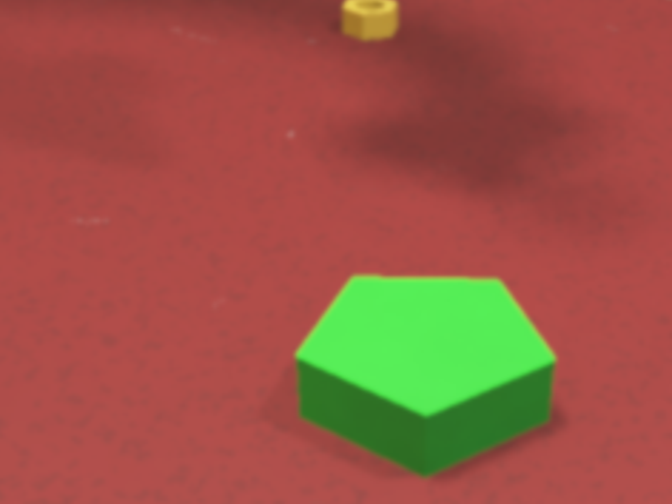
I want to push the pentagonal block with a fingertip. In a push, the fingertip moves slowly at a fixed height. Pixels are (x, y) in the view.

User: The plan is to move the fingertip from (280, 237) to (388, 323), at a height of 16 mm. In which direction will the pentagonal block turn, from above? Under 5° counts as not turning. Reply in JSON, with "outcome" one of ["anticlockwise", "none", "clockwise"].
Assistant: {"outcome": "none"}
